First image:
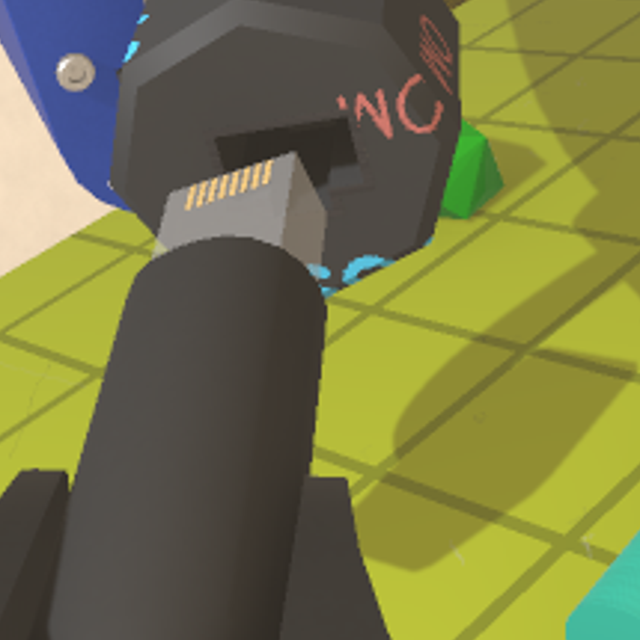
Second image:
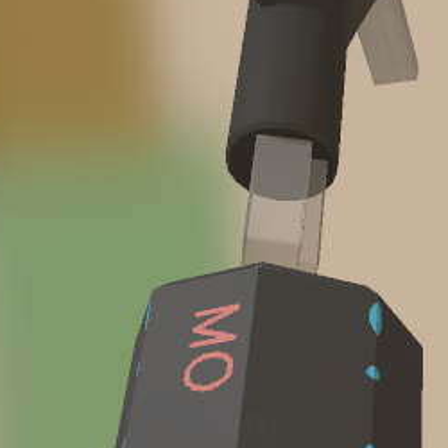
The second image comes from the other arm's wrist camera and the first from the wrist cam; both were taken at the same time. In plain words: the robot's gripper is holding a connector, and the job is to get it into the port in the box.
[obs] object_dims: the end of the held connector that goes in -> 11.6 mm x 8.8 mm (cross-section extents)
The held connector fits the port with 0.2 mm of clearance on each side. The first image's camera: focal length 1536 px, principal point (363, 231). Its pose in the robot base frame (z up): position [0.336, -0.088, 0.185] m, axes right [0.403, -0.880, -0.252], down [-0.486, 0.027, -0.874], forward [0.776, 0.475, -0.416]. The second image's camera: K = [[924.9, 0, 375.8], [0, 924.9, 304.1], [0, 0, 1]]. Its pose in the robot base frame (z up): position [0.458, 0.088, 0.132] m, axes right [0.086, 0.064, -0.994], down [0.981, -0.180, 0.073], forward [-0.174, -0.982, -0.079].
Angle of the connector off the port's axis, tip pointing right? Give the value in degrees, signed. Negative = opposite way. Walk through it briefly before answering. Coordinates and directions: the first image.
Tip at (248, 201)
30 mm back along its center line: (201, 441)
If it were straight, that would be at (201, 441)
The difference has a component of 0.0 px right
At about 14.65 px/mm, that's 0.0 / 14.65 = 0.0 mm
Its back end leans asin(0.0 / 30) = 0° that way
Final answer: 0
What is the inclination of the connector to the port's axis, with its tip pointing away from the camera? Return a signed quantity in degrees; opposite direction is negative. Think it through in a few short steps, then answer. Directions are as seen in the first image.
If it were straight, the connector would be seen about 34° from end-on
It's seen about 34° from end-on
Its back end leans 34 - 34 = 0°
Final answer: 0
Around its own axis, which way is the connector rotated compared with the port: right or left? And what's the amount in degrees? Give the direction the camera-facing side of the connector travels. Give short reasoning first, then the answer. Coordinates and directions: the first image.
Across its tip, its midline runs from (187, 221) to (311, 181)
Matched to the port, that would run from (182, 211) to (315, 191)
So it's rolled about 11° left
Final answer: left, 11 degrees
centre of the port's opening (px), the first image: (289, 160)
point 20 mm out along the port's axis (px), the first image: (267, 295)
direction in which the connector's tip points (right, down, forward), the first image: [0.05, -0.57, 0.82]
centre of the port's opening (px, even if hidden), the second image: (274, 334)
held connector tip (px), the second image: (269, 268)
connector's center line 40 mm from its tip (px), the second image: (297, 23)
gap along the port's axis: 7.3 mm
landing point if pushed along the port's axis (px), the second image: (263, 323)
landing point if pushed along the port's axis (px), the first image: (257, 156)
